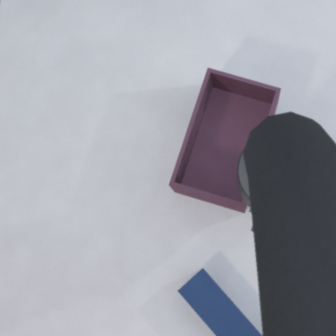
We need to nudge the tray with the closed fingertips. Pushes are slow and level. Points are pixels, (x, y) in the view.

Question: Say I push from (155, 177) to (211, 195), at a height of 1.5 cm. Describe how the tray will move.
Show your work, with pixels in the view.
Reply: In the view, it goes mostly right.
The center of mass is at (226, 142).
The push's line passes below the center of mass.
Pushing right, below the center of mass, turns it counterclockwise.
Answer: It slides, and turns counterclockwise by about 30° (seen from above).
